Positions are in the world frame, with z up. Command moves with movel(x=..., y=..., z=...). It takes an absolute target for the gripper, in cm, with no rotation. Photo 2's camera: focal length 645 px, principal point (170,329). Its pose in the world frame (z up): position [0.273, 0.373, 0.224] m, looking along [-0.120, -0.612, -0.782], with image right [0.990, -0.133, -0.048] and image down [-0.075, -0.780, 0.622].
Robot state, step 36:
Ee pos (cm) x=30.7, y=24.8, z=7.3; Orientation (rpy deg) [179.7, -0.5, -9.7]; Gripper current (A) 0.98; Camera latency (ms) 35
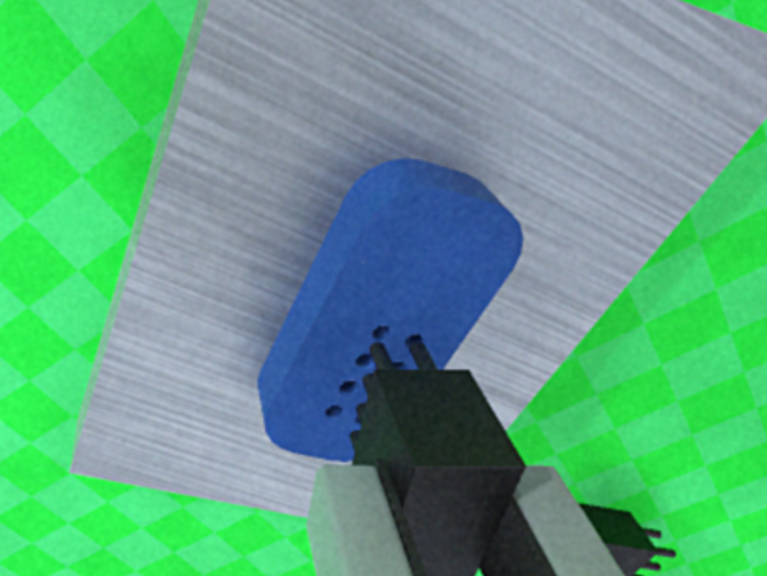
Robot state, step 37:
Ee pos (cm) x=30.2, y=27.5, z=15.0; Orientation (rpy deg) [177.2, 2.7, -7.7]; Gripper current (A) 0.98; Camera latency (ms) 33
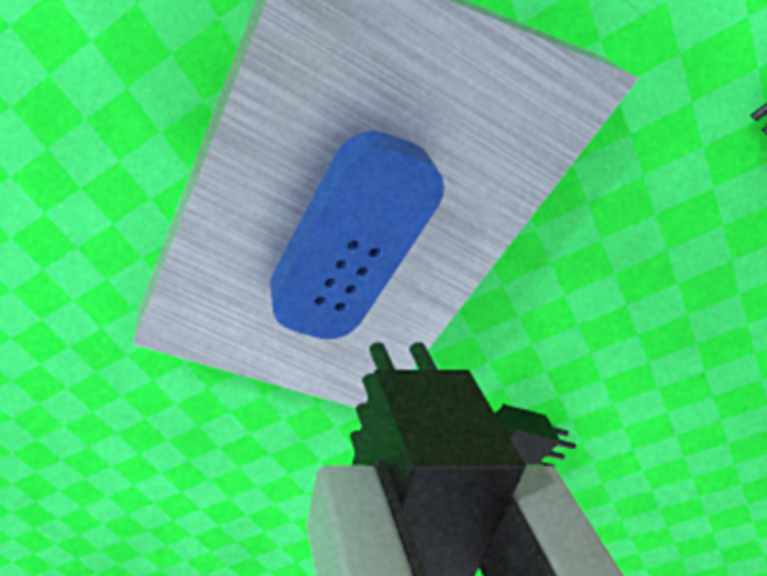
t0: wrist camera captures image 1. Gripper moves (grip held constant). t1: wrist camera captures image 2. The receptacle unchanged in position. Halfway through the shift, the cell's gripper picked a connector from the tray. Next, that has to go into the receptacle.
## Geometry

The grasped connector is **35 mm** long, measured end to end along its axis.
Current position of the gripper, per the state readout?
x=30.2, y=27.5, z=15.0
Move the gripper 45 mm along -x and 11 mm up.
movel(x=25.7, y=27.5, z=16.1)
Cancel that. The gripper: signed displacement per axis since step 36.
x=-0.5, y=2.7, z=7.7
